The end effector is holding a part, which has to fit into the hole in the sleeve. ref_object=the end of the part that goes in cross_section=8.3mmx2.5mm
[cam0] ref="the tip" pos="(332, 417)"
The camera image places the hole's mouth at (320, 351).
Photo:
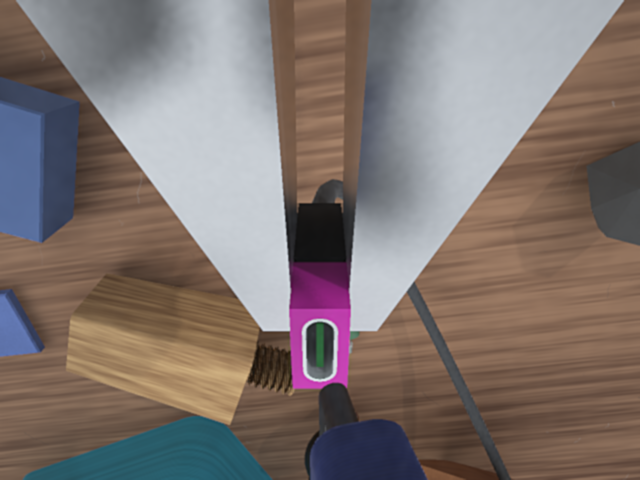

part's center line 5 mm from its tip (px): (347, 467)
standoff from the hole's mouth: 9 mm
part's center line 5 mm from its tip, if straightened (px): (334, 475)
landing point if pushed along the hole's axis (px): (330, 342)
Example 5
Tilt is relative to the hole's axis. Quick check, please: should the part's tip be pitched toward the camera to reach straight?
Yes
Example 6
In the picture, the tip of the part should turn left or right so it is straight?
right
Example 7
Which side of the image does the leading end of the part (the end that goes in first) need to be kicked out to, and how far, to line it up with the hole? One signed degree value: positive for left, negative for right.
-12°
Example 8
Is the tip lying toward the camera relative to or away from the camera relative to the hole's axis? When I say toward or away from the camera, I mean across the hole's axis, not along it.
toward
